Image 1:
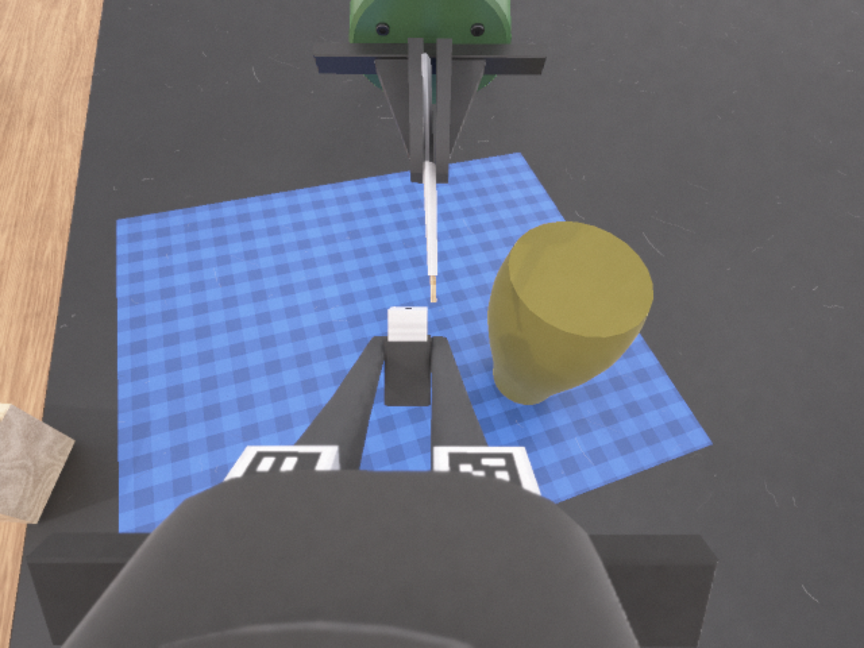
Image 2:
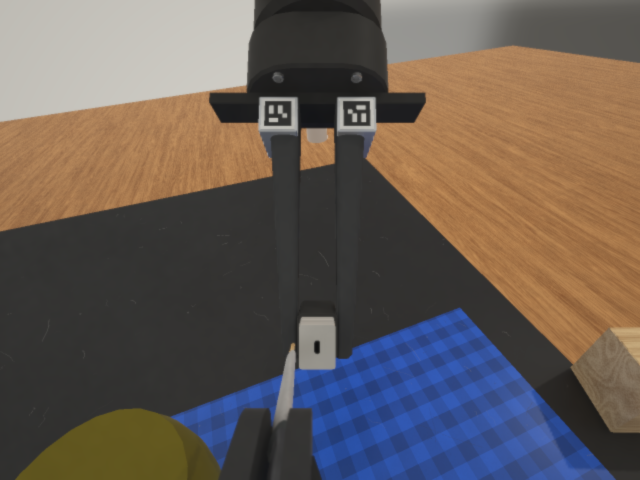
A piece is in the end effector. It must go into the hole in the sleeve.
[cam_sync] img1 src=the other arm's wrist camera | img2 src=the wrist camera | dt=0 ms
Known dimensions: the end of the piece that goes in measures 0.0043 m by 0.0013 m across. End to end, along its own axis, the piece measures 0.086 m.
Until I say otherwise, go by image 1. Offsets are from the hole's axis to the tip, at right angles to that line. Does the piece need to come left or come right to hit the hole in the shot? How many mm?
Left, 9.4 mm

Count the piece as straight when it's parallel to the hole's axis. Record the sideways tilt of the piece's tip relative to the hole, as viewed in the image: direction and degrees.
Right, 2°

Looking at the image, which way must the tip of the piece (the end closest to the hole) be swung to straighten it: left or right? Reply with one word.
left

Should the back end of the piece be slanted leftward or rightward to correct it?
It should be slanted rightward.

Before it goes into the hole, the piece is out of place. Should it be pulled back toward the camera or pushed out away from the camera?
Pushed out

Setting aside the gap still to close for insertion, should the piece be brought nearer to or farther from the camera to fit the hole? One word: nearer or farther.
farther
